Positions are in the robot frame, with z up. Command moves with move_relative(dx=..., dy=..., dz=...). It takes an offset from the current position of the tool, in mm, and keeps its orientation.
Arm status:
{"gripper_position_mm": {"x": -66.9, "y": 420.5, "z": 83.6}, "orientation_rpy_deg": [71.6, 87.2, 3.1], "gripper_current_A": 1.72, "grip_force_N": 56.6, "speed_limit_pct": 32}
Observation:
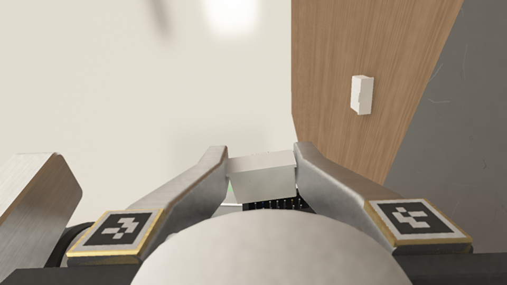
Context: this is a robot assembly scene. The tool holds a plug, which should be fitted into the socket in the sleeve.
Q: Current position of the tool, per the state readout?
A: {"x": -66.9, "y": 420.5, "z": 83.6}

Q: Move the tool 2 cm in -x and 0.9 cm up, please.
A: move_relative(dx=-20.0, dy=0.0, dz=9.0)
